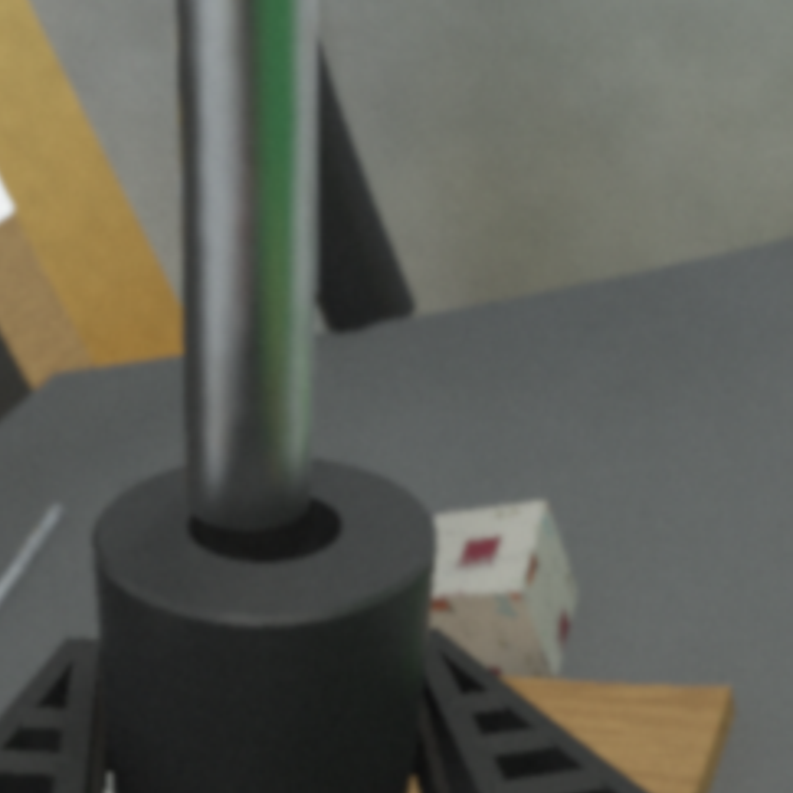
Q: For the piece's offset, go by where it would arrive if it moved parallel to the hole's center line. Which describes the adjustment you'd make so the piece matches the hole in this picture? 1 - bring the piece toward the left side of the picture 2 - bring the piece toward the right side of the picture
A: 2
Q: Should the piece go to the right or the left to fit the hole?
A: It should go to the right.
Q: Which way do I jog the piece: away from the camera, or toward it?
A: toward
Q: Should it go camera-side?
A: Yes.
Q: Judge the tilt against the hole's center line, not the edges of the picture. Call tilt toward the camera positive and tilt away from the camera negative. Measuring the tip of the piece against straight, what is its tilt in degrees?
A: -2.7°
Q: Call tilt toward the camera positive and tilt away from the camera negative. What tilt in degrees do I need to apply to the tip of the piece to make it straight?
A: +2.7°
